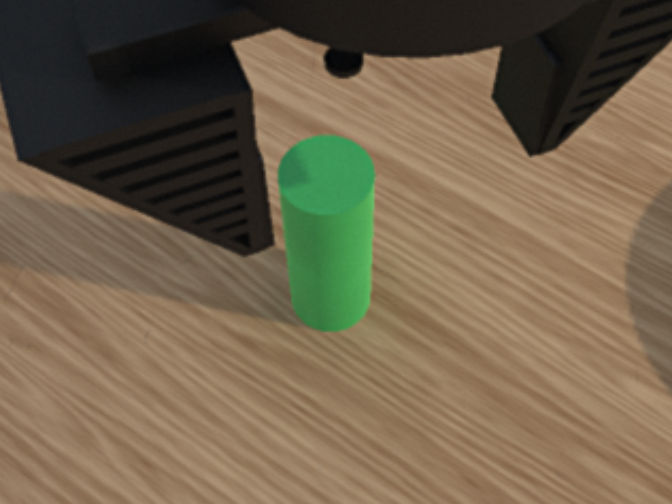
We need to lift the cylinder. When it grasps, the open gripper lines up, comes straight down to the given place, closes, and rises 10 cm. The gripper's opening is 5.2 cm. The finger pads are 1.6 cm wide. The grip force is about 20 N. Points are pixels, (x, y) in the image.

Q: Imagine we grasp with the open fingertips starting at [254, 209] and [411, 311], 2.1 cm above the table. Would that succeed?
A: Yes.
